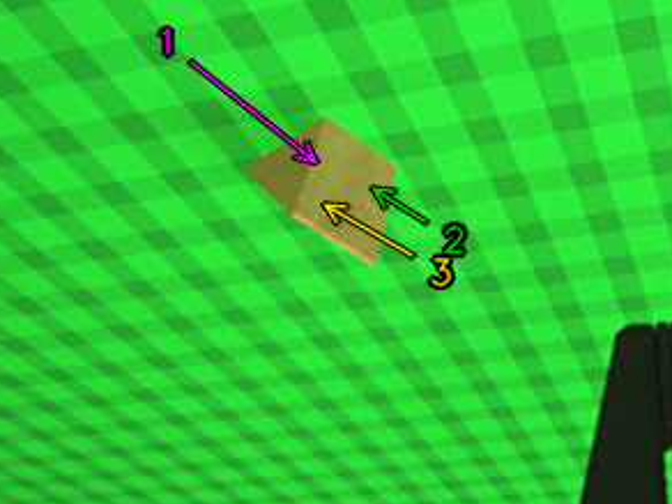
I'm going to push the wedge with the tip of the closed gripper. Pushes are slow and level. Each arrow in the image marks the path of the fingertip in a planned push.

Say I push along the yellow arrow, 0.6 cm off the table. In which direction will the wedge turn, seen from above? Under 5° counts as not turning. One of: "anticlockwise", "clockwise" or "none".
clockwise
